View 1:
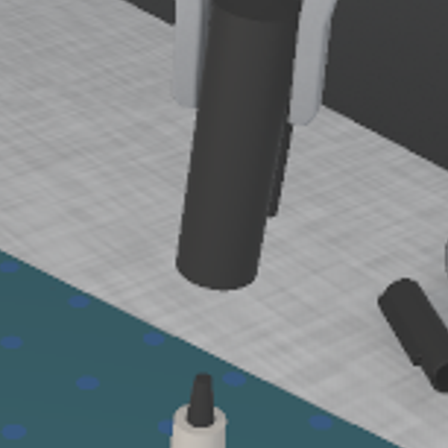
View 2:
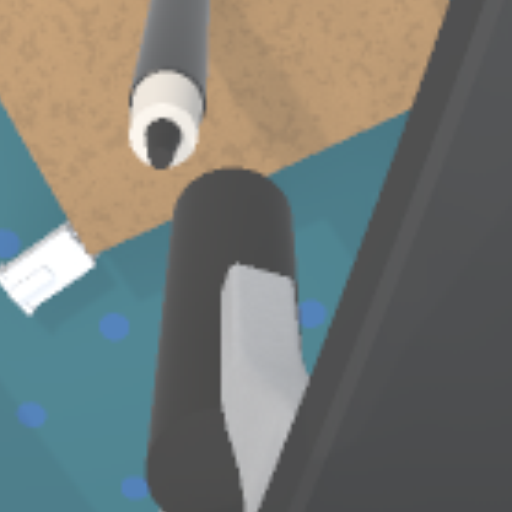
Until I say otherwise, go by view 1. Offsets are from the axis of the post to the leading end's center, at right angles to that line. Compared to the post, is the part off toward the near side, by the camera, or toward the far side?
Toward the far side, 9.9 mm.
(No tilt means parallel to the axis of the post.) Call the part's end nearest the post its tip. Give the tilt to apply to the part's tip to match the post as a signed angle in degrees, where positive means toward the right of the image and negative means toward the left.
+4°
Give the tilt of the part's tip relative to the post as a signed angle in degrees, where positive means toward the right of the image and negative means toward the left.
-4°
